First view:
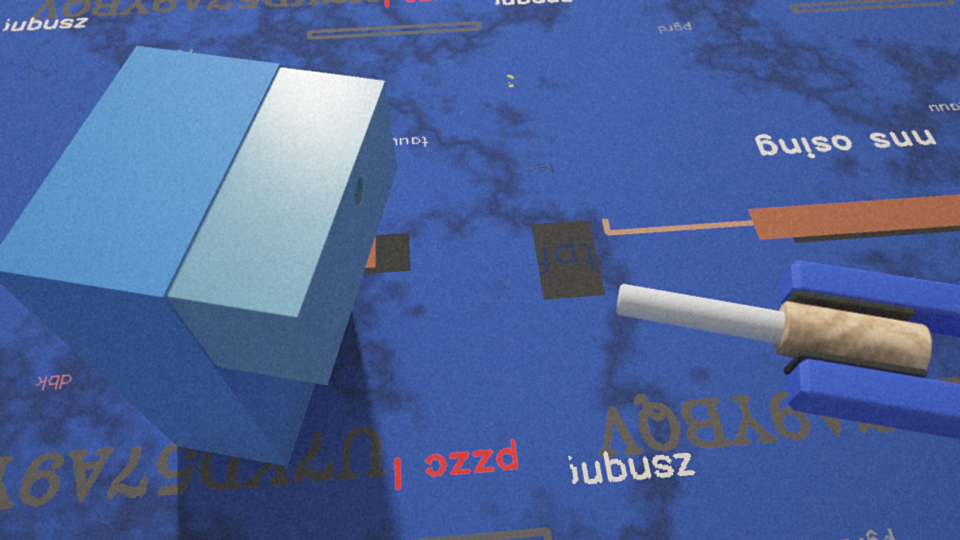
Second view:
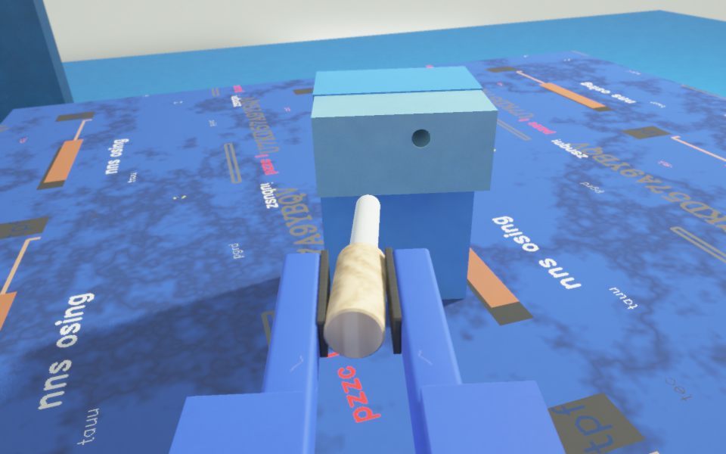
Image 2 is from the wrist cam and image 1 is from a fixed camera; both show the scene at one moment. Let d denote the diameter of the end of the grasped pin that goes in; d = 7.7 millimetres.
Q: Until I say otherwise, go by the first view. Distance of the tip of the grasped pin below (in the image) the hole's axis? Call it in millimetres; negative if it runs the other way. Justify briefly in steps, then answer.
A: Tip at [617, 298], hole at [359, 191]
Gap along the axis ≈ 74.3 mm
Pushed straight in, it lands at [328, 255]
Its miss has a component of 67.3 px toward the bottom of the picture
Scale that way ≈ 3.68 px/mm
Offset = 67.3 / 3.68 = 18.3 mm
Answer: 18.3
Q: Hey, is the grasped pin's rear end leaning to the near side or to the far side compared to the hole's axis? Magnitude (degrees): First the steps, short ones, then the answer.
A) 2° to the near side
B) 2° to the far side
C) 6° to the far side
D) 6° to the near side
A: Tip at [617, 298]
50 mm back along its center line: [833, 337]
If it were straight, that would be at [826, 330]
The difference has a component of 9.9 px to the near side
At about 1.78 px/mm, that's 9.9 / 1.78 = 5.6 mm
Its rear end leans asin(5.6 / 50) = 6° that way, so its tip points to the far side
Answer: D
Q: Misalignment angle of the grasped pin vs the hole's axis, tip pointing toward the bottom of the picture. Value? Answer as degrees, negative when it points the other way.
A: -1
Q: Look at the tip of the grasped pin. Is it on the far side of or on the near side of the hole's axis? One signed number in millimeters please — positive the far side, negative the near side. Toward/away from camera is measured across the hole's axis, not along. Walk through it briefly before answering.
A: The first view: tip at [617, 298], hole at [359, 191]
The second view: tip at [368, 205], hole at [421, 138]
Let g be the gap along the axis, d the offset away from the first view's camera, and s the offset downward in the first view
s ≈ 18.3 mm
In the first view it looks 65.6 mm out along the axis: 0.96 g + 0.28 d - 0.01 s = 65.6
In the second view it looks 13.8 mm out along the axis: 0.37 g + 0.9 d + 0.24 s = 13.8
Solving: g = 74.4 mm, d = -20.1 mm
Answer: -20.1
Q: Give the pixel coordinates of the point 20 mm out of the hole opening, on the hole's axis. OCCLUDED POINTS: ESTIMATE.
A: [428, 201]
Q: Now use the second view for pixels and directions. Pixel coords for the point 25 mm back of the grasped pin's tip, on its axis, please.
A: [364, 240]
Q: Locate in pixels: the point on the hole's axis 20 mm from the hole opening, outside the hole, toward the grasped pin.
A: [427, 155]
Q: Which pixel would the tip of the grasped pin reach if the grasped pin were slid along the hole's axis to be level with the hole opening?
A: [361, 127]
